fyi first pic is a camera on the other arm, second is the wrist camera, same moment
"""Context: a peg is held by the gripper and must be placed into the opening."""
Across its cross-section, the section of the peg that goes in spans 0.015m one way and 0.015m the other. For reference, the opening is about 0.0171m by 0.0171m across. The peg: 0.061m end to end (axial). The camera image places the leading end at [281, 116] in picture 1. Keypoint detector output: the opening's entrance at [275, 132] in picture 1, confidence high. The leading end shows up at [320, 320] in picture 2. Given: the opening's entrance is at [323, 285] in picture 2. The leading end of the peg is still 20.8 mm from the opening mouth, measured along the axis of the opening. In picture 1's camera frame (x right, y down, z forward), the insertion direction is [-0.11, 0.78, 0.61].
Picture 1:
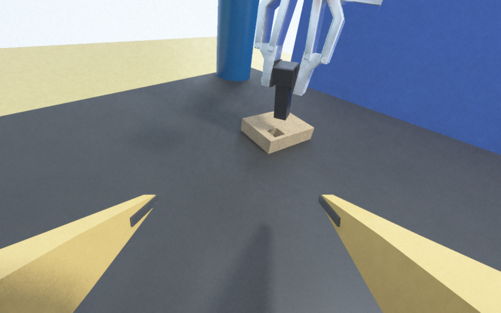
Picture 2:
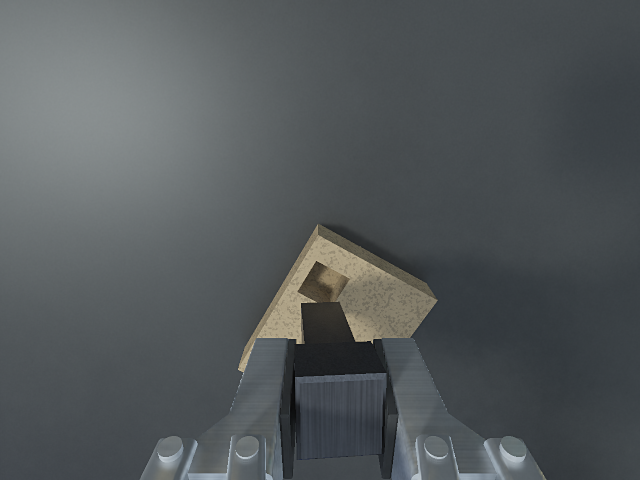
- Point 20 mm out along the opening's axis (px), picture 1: [278, 118]
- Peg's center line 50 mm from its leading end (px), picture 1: [285, 75]
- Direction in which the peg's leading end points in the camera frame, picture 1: [0.02, 0.72, 0.69]
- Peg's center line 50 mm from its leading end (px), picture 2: [335, 392]
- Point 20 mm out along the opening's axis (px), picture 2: [324, 307]
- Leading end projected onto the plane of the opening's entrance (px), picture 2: [320, 296]
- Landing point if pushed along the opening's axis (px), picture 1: [278, 131]

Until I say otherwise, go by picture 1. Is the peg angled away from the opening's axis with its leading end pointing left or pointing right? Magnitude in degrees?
Right, 6°

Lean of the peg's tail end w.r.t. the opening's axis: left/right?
Left

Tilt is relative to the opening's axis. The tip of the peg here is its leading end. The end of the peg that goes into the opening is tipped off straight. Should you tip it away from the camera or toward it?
toward

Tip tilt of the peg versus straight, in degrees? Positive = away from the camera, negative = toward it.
+7°

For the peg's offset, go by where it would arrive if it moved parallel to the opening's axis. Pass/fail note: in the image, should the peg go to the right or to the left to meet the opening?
To the left

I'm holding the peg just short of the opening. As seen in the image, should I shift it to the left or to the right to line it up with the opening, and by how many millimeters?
To the left, 2.6 mm

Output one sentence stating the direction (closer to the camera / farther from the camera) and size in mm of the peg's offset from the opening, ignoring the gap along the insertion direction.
The peg is 4.8 mm farther from the camera.

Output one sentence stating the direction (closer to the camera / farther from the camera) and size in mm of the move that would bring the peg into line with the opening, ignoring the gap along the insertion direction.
Move it 4.8 mm closer to the camera.

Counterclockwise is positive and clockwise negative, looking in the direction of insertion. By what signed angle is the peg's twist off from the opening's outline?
+30°

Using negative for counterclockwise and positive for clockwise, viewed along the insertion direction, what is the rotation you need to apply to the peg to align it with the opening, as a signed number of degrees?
+30°

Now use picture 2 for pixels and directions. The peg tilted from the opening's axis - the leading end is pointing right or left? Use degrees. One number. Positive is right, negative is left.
-5

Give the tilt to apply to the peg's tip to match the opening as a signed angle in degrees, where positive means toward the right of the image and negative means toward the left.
+5°

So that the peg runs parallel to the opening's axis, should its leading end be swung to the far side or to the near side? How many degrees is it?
Near side, 9°

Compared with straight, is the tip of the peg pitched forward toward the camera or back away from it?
The tip is pitched back away from the camera.
